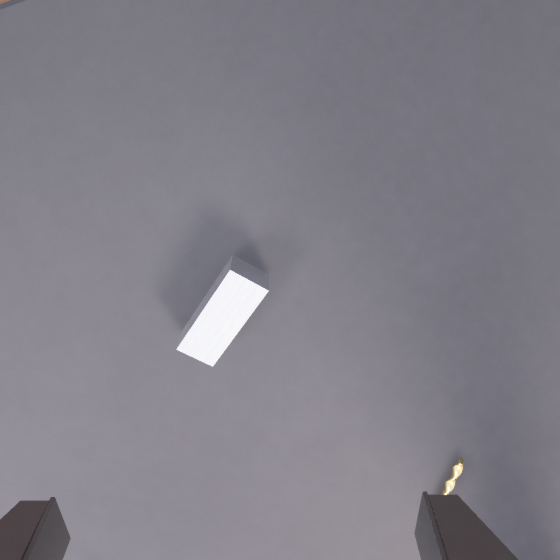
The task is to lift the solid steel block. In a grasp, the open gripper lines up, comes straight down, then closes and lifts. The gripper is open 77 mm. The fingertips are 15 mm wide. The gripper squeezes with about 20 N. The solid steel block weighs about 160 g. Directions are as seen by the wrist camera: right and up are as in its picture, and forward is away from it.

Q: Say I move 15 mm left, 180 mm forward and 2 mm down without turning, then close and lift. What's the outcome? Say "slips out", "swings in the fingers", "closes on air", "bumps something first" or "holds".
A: closes on air

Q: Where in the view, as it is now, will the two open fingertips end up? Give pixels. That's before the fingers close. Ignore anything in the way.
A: (173, 373) and (306, 371)
